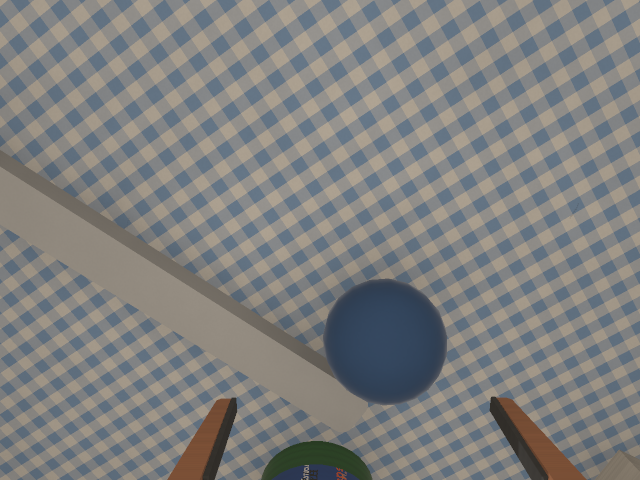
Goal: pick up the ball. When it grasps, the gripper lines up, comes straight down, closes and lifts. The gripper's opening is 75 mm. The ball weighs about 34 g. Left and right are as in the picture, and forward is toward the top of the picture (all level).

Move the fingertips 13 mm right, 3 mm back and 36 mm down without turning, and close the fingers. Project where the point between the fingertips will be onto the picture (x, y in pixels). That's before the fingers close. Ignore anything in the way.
[387, 351]

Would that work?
Yes.
